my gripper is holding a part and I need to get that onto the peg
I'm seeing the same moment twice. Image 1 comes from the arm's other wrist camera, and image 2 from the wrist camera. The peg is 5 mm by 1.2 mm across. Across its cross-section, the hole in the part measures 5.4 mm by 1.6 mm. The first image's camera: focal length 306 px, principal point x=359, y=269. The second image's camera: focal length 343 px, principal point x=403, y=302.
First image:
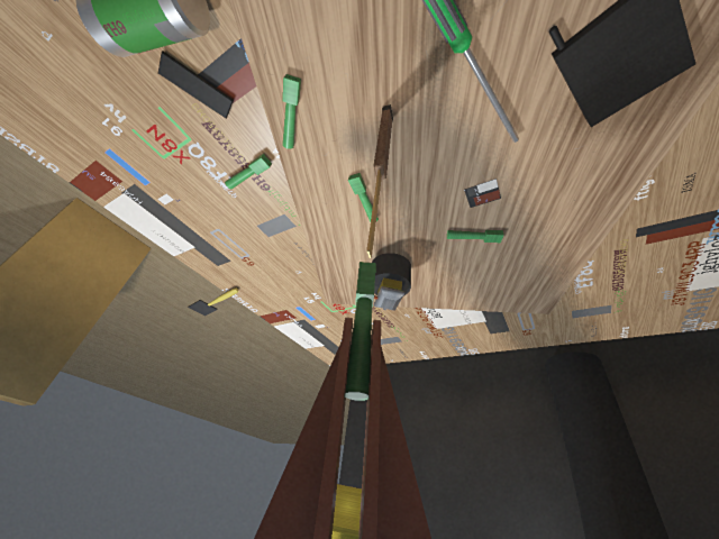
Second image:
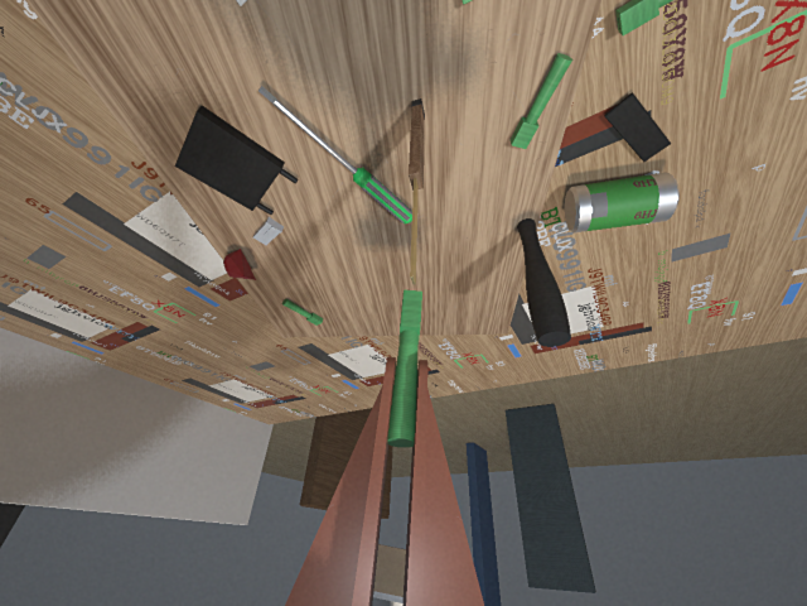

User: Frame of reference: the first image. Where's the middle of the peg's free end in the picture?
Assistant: x=369, y=254

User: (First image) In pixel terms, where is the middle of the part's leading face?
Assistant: x=367, y=269

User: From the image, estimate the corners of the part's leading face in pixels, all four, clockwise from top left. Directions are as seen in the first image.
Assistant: x=359, y=261, x=376, y=262, x=374, y=277, x=358, y=276

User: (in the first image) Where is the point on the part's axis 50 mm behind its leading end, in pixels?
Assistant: x=357, y=391

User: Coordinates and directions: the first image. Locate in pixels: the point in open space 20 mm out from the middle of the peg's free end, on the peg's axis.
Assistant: x=364, y=291

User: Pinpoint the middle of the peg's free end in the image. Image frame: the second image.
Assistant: x=412, y=281

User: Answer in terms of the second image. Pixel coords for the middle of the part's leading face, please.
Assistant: x=412, y=299

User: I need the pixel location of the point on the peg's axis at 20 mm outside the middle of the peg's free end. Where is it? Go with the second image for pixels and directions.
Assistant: x=411, y=325

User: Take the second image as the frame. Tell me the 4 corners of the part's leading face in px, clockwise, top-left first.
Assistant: x=403, y=289, x=422, y=290, x=420, y=308, x=402, y=306

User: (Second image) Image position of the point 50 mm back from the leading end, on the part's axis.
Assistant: x=401, y=437

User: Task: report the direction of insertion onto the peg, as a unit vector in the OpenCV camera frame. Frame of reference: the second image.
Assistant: [0.04, -0.81, 0.58]

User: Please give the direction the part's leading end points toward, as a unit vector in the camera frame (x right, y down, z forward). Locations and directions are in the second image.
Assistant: [0.08, -0.79, 0.61]

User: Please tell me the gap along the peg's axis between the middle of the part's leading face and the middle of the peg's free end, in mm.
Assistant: 9 mm

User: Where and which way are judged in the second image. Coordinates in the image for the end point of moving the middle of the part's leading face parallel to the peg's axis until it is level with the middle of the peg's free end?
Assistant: x=412, y=281

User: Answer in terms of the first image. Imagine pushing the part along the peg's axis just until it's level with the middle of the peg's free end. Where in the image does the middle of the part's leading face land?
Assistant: x=369, y=254

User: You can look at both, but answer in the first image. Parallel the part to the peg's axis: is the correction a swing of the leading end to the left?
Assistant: No

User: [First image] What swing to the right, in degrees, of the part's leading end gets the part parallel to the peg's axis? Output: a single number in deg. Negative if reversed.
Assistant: 2.3

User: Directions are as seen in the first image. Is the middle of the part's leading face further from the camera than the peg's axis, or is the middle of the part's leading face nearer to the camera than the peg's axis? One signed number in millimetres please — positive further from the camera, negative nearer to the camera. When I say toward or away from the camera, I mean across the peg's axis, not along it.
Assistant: 0

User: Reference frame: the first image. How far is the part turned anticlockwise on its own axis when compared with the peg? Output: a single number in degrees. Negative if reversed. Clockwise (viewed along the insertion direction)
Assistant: -16.2

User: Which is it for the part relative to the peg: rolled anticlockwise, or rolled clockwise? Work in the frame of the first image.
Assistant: Clockwise

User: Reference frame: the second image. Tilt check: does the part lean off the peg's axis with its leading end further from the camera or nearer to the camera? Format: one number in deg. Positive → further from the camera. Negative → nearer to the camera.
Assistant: 1.6

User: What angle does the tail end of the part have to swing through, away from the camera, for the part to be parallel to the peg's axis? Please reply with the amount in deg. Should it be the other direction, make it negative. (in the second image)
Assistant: 1.6
